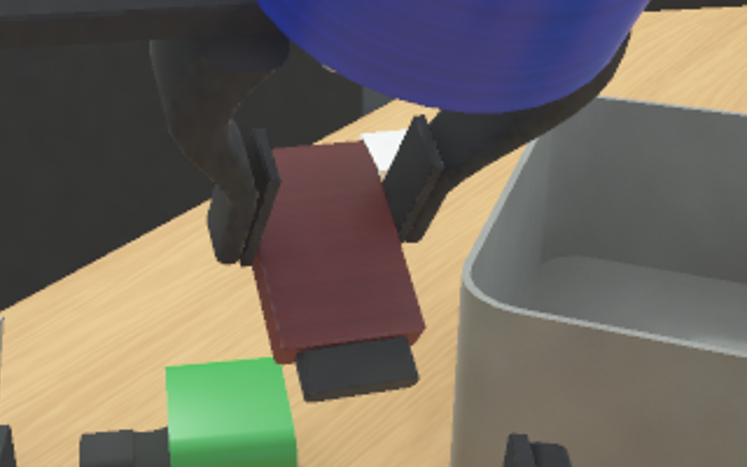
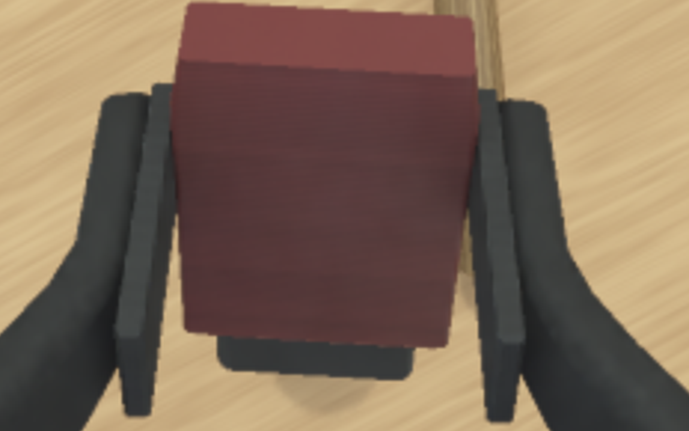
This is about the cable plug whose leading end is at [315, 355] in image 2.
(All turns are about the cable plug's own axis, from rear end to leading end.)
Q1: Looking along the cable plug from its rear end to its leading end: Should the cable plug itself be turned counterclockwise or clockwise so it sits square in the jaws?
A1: counterclockwise
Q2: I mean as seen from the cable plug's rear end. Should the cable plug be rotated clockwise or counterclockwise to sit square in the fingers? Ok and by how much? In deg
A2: 2 degrees counterclockwise
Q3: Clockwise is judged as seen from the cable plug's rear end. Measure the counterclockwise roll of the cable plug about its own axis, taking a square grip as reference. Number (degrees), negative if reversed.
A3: -2
